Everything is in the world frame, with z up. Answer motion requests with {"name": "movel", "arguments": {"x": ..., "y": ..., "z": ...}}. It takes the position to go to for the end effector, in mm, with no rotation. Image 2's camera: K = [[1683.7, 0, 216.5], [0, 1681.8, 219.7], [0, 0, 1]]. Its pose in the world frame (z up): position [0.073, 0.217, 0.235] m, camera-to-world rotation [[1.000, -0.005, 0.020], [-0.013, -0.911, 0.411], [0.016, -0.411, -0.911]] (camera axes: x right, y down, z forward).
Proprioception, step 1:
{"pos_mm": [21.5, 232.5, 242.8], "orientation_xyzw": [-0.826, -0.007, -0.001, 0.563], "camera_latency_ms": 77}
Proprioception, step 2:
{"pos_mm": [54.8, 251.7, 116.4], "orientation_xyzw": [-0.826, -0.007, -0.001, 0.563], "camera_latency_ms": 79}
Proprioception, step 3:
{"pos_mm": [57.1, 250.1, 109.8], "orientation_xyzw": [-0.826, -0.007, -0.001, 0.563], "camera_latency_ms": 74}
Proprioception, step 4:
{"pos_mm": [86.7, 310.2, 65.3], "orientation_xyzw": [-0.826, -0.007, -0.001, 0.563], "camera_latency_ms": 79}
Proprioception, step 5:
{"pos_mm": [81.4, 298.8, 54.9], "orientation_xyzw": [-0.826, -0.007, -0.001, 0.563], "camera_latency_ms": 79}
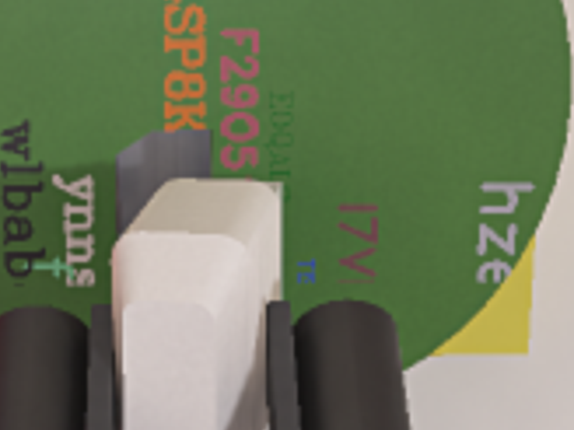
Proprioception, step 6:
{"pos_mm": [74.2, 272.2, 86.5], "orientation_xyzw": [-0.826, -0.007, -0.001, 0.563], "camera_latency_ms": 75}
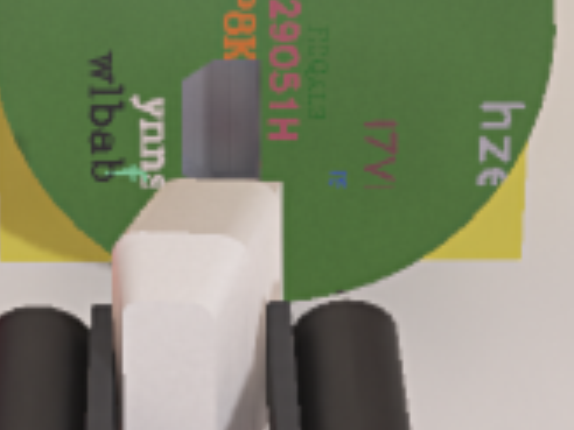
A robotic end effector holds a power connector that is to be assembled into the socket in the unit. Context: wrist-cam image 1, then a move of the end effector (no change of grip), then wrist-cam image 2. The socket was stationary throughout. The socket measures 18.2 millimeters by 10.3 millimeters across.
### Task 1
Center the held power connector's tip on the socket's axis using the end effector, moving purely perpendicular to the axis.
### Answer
{"name": "movel", "arguments": {"x": 73.6, "y": 275.1, "z": 89.0}}
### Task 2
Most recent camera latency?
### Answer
75 ms
